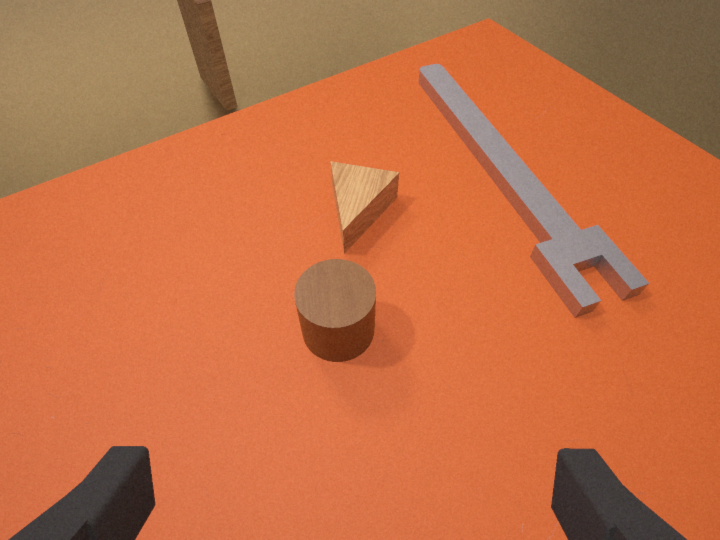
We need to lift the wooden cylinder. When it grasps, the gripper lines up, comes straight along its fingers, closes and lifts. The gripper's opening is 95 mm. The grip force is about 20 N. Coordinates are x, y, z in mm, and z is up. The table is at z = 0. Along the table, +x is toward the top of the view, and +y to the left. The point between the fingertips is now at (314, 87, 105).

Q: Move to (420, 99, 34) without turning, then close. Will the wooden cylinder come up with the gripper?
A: Yes.

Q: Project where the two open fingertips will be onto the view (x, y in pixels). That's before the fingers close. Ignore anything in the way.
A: (236, 279) and (429, 279)

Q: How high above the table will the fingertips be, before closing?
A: 34 mm

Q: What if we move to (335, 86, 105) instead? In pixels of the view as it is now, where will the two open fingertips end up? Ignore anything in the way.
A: (178, 391) and (539, 393)

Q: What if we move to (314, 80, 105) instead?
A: (185, 476) and (586, 478)

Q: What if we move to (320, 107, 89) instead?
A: (109, 467) and (455, 469)

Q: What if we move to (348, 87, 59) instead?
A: (224, 404) and (487, 405)
